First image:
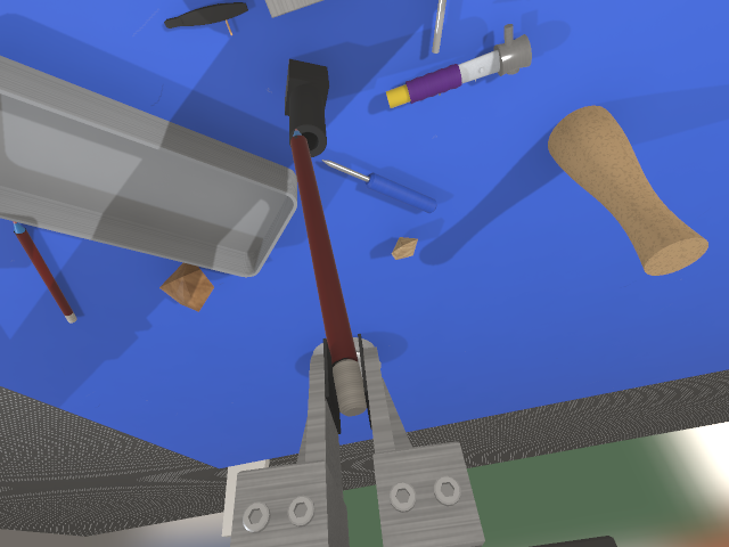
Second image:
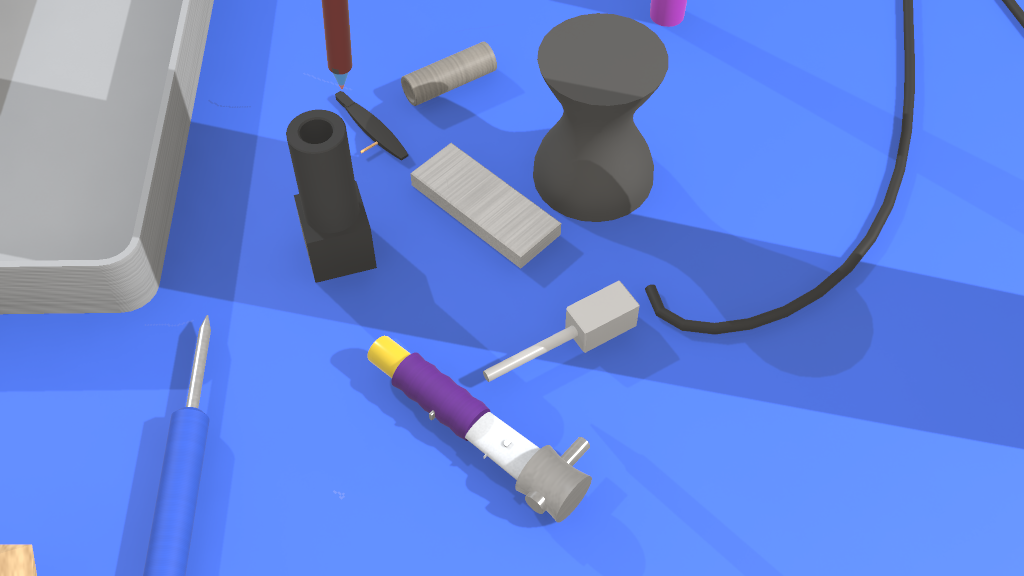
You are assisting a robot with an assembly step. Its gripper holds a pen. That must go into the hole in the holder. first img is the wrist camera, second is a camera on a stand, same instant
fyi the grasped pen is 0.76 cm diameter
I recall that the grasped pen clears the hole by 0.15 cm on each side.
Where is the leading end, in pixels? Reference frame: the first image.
(296, 129)
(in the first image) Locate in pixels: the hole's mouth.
(308, 142)
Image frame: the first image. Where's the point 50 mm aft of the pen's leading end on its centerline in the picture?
(310, 197)
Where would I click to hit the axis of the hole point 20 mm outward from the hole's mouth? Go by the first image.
(309, 166)
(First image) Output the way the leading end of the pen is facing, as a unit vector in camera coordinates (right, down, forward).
[-0.22, -0.75, 0.62]
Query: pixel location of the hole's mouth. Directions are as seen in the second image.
(316, 130)
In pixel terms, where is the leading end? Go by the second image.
(341, 88)
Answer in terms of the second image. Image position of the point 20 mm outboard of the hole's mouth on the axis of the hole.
(307, 85)
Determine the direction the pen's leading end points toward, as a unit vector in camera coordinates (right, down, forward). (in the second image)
[-0.07, 0.51, 0.86]
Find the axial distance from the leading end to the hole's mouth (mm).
8.3 mm
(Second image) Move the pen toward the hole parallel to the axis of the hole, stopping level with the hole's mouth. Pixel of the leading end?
(344, 106)
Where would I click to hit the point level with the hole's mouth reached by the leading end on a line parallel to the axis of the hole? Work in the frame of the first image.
(296, 119)
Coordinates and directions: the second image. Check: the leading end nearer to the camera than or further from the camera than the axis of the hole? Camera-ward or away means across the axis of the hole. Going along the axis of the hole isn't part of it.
further
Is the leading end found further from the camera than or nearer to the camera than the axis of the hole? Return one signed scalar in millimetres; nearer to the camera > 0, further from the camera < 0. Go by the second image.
-8.4
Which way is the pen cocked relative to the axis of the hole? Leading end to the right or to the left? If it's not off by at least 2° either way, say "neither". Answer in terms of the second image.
left
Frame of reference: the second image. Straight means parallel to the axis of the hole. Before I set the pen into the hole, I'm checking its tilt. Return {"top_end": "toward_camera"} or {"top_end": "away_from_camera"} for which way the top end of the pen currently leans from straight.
{"top_end": "toward_camera"}
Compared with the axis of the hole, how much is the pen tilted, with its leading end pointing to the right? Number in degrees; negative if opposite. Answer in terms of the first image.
-6.1
